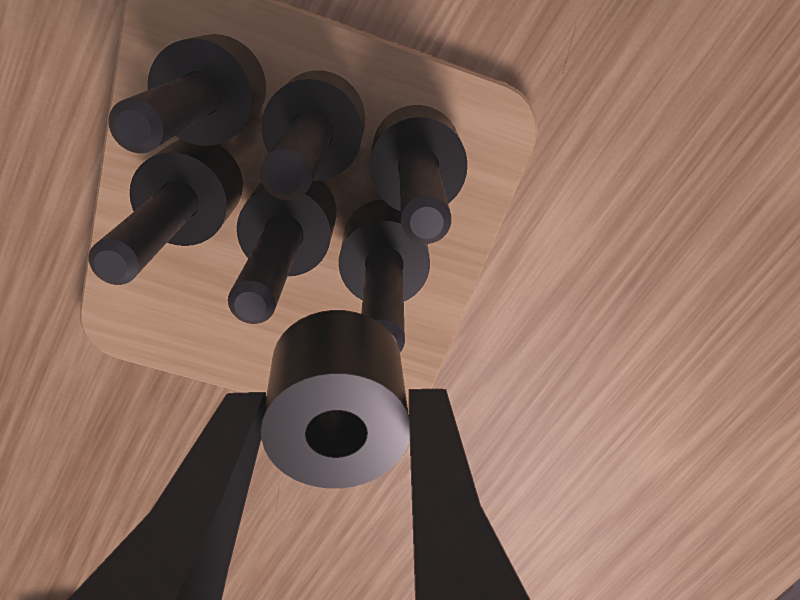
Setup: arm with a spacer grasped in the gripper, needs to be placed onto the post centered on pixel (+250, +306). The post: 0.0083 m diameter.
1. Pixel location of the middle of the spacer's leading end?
(337, 364)
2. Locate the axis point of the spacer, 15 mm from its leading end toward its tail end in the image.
(336, 424)
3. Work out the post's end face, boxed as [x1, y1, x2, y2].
[234, 292, 265, 320]
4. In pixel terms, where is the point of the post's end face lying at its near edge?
(253, 292)
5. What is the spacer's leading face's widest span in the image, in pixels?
128 px
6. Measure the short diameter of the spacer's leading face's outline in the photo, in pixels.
105 px
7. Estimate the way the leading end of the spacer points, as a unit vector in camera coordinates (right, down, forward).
[-0.08, -0.49, 0.87]
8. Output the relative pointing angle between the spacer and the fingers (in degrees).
6°
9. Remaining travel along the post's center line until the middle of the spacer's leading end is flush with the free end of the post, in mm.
8 mm
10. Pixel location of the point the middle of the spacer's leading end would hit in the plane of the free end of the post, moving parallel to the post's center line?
(340, 339)
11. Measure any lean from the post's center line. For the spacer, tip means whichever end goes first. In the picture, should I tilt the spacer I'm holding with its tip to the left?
No
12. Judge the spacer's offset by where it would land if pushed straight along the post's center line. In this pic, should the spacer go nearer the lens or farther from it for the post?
Nearer
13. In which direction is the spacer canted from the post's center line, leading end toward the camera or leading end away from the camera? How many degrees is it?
Toward, 3°
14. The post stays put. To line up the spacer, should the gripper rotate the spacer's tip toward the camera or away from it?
Rotate the tip 3° away from the camera.
